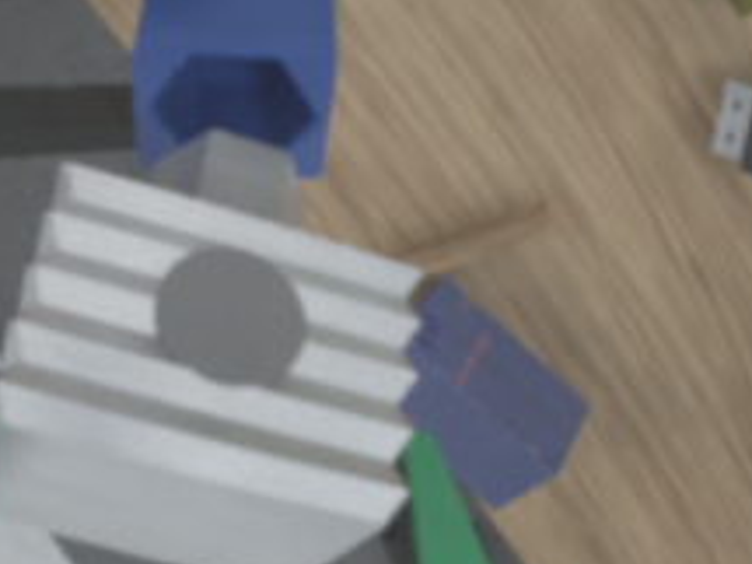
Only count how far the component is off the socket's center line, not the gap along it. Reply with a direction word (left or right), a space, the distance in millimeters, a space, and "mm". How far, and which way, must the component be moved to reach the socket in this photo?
left 0.9 mm

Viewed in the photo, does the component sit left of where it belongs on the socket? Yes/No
No

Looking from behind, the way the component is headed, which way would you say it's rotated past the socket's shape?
Clockwise.

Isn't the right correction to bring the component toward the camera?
Yes

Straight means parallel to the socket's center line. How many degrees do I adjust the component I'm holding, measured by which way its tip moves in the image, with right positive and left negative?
-5°

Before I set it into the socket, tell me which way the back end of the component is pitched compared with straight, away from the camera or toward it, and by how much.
Away from the camera by 3°
